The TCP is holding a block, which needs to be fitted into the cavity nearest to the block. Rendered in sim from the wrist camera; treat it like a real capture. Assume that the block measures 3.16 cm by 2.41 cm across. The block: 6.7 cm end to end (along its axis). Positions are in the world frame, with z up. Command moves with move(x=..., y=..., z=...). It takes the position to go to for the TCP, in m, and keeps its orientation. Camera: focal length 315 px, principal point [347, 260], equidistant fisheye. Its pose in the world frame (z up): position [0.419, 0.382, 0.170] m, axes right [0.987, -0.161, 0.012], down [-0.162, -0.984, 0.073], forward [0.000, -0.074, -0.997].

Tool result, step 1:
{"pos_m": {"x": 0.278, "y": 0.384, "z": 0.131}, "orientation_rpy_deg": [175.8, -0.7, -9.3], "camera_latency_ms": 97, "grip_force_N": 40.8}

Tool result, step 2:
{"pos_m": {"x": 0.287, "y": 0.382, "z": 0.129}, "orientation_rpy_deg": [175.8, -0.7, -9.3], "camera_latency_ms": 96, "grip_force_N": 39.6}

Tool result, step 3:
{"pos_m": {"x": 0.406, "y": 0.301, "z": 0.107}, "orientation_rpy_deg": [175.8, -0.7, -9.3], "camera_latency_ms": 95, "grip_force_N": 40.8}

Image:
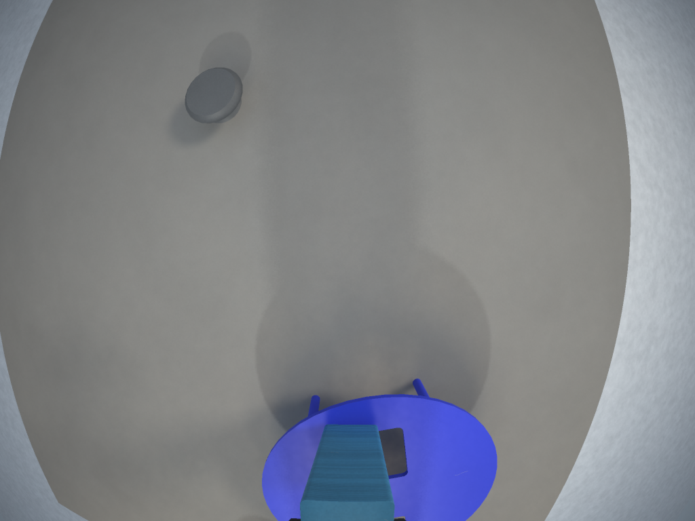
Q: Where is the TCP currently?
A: {"x": 0.406, "y": 0.301, "z": 0.107}
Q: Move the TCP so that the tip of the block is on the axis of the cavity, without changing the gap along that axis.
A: move(x=0.419, y=0.292, z=0.107)
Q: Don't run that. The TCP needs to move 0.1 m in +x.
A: move(x=0.506, y=0.301, z=0.107)
